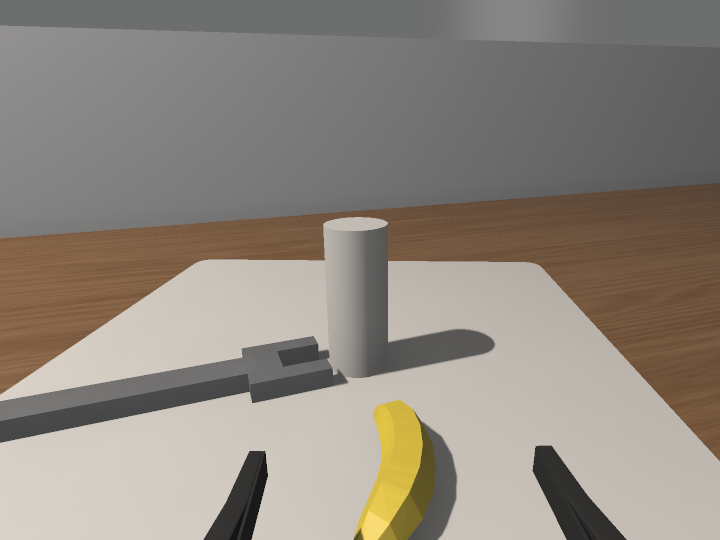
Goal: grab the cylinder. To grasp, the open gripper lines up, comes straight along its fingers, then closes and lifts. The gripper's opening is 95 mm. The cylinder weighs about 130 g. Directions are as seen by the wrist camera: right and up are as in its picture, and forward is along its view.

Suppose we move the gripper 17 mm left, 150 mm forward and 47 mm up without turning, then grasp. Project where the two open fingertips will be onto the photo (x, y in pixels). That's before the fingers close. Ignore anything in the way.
[287, 302] and [425, 299]

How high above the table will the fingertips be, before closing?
50 mm

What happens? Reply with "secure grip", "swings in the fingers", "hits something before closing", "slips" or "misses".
secure grip
